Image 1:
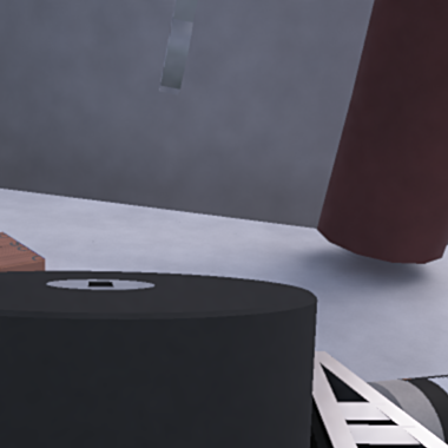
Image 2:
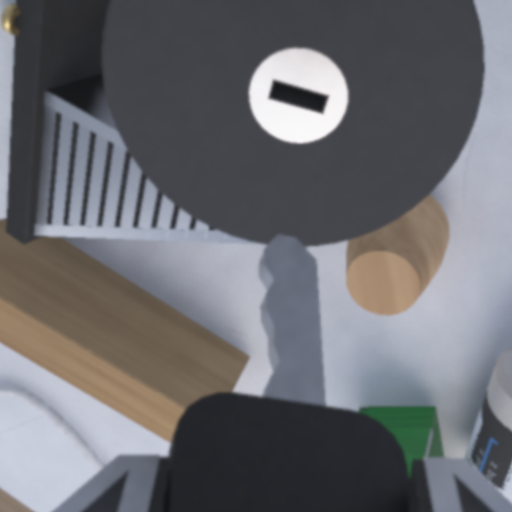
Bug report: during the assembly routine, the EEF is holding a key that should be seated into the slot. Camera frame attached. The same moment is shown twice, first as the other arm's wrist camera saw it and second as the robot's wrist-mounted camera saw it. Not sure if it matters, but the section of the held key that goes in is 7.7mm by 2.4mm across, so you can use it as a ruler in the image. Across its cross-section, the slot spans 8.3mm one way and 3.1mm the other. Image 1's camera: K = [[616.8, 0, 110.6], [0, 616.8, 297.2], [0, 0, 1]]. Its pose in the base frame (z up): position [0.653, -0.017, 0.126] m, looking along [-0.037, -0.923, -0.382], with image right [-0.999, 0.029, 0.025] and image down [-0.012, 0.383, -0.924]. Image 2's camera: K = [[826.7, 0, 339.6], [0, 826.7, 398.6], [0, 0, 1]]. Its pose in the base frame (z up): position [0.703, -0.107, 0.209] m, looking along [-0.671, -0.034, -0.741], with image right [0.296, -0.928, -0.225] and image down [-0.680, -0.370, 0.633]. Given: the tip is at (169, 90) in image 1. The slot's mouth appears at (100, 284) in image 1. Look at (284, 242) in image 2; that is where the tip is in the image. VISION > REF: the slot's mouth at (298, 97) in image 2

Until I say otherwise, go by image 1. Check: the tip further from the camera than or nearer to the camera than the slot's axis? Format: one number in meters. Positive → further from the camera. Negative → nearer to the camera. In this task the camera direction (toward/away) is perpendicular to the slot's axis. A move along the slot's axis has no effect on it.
0.0007

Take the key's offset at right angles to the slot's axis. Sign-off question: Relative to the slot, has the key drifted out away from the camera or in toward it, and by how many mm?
Out away from the camera, 0.7 mm

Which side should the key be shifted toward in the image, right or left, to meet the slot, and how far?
Left, 8.1 mm

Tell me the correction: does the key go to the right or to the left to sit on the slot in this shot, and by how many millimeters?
To the left, 8.1 millimeters

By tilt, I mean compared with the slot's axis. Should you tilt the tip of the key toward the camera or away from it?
away

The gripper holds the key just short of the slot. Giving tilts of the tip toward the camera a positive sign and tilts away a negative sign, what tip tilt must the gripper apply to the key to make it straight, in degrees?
-5.0°

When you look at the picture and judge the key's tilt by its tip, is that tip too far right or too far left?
The tip is too far left.

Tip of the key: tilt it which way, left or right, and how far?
9.4° to the right
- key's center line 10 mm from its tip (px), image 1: (184, 9)
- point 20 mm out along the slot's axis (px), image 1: (102, 122)
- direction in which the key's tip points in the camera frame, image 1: [-0.18, 0.98, 0.03]
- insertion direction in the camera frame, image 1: [-0.02, 0.99, 0.11]
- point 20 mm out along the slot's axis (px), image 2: (299, 170)
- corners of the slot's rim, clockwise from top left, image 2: (272, 78), (330, 95), (323, 115), (267, 99)
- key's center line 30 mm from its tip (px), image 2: (291, 445)
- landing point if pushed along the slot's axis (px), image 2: (285, 148)
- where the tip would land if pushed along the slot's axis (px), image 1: (164, 285)

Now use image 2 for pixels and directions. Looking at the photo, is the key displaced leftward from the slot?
Yes

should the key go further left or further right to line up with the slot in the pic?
further right
